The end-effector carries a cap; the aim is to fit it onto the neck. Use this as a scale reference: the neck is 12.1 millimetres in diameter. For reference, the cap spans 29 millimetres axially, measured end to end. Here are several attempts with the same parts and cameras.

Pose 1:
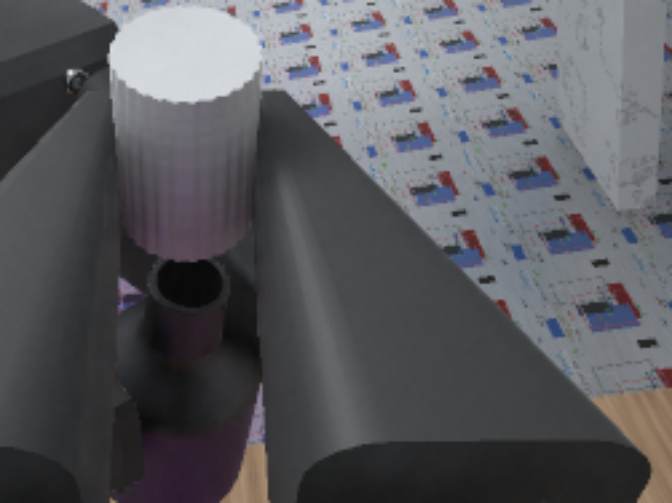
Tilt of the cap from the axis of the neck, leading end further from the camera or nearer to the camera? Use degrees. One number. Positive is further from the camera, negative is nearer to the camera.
3

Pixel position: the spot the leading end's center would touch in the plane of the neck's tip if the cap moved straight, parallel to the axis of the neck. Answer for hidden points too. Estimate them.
[179, 266]

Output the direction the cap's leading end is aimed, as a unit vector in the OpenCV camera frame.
[0.00, 0.76, 0.66]

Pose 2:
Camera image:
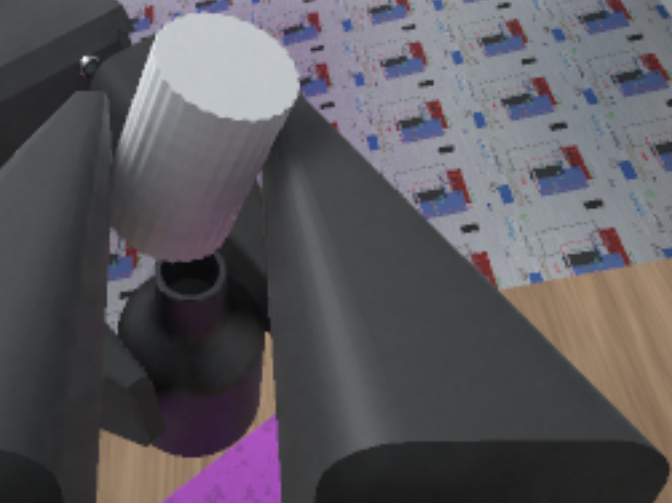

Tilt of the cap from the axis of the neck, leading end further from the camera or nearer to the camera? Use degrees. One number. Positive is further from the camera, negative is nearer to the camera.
-2

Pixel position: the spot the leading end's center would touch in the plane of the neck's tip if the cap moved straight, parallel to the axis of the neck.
[171, 308]

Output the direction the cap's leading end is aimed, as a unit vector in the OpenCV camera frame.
[-0.28, 0.69, 0.67]

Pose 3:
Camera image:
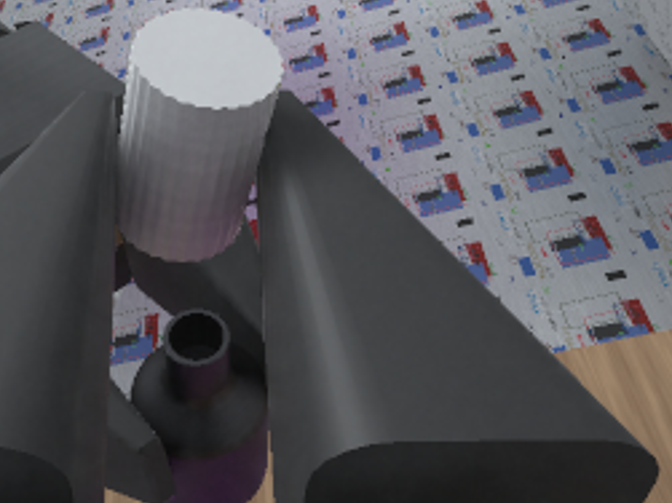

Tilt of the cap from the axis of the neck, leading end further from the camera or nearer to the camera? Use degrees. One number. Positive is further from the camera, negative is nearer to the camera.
1

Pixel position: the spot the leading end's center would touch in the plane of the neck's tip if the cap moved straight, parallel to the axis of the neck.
[188, 381]

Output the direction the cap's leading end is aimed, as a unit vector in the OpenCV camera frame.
[-0.14, 0.73, 0.66]

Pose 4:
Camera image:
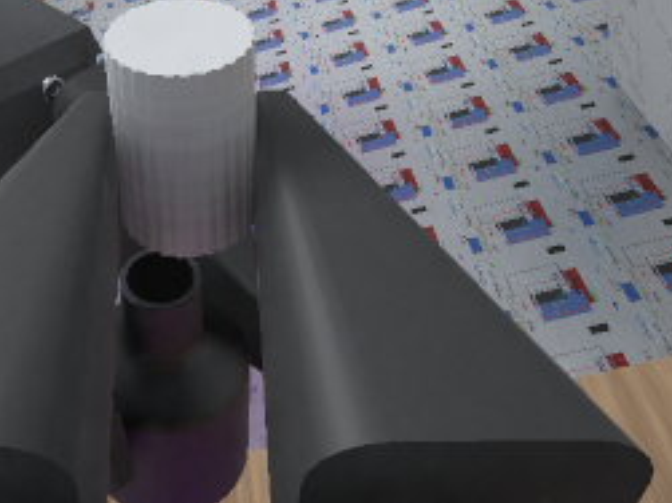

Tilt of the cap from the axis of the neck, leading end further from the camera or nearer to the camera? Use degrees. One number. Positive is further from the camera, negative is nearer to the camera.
-4

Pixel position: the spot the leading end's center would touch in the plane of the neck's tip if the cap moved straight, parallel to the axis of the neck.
[191, 265]

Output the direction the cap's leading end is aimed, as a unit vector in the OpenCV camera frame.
[0.04, 0.83, 0.56]

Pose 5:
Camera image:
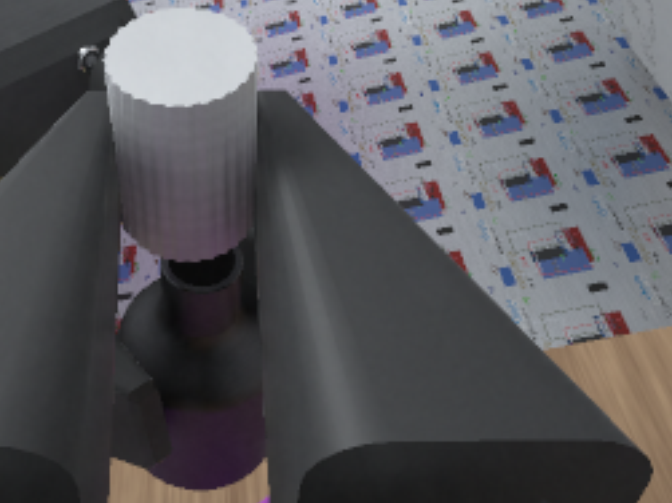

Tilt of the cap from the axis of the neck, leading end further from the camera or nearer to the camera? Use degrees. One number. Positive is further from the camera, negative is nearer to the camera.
1

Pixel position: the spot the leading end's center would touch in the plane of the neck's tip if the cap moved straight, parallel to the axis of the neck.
[189, 250]

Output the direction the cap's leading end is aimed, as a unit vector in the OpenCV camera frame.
[0.03, 0.74, 0.67]

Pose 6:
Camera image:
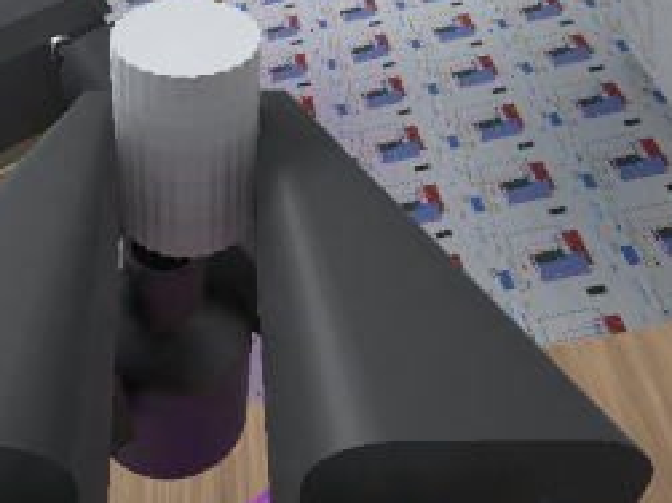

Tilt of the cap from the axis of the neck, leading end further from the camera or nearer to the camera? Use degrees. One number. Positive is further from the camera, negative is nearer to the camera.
-7

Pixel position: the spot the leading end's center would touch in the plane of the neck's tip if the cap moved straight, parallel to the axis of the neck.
[187, 245]

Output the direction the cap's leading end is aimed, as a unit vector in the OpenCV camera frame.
[0.00, 0.83, 0.56]

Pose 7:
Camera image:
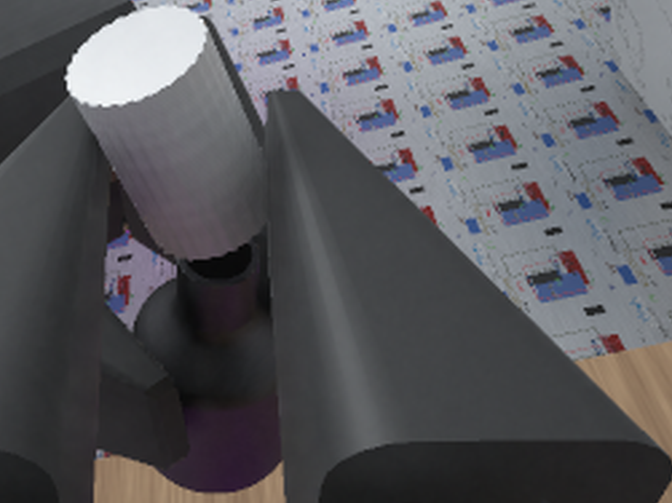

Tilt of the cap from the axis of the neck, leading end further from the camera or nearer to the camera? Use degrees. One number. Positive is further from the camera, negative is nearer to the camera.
0

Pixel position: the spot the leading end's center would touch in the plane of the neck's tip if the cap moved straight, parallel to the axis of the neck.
[212, 246]

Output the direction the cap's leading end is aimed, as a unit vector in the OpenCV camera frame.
[0.34, 0.73, 0.59]

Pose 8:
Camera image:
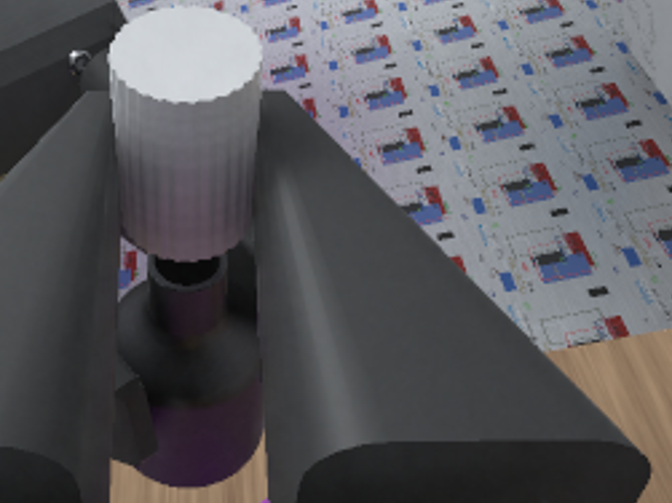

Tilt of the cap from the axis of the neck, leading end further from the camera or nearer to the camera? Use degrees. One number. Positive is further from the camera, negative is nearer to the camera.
0

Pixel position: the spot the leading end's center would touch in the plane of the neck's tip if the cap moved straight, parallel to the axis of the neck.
[187, 258]

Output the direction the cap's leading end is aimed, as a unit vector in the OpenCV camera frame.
[0.00, 0.76, 0.66]
